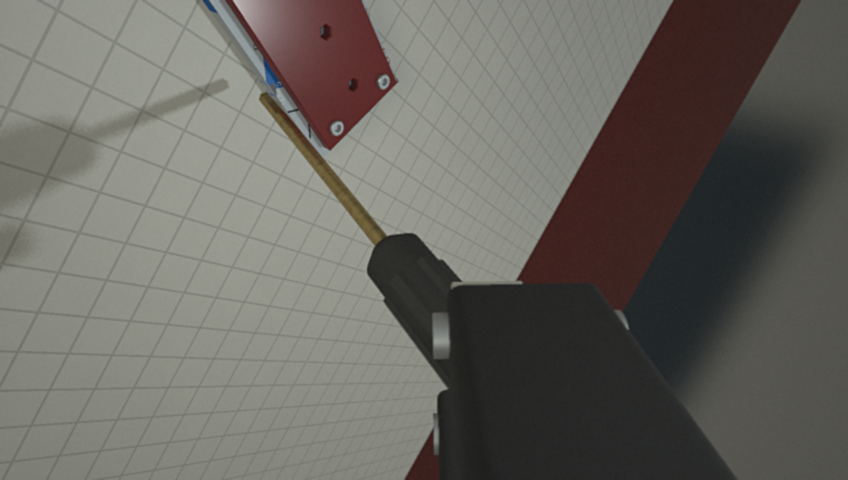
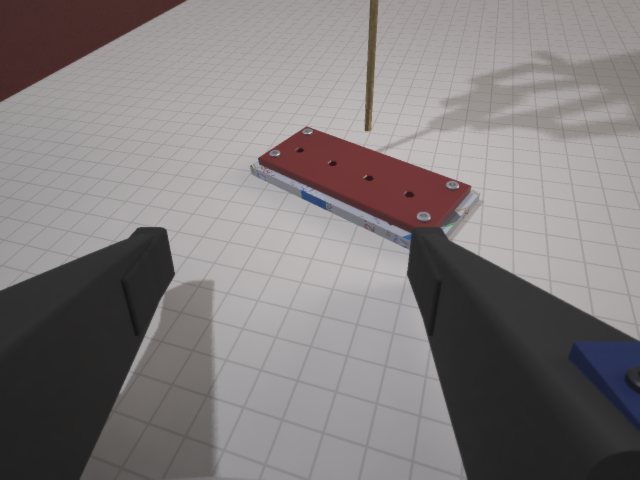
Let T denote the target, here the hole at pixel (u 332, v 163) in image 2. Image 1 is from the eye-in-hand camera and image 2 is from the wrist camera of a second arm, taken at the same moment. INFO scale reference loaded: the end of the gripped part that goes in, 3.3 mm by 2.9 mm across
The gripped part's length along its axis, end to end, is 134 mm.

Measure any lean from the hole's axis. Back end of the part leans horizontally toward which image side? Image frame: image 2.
Right
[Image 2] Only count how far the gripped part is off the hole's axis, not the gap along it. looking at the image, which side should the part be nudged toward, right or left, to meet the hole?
left
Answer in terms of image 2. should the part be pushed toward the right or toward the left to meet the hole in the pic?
toward the left
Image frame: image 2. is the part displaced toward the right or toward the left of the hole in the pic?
toward the right
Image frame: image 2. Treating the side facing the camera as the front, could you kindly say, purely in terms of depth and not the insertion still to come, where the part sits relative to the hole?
Behind it
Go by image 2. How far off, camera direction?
21 mm too far from the camera.
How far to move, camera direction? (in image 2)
21 mm toward the camera.
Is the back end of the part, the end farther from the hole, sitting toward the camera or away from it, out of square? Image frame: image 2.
Away from it
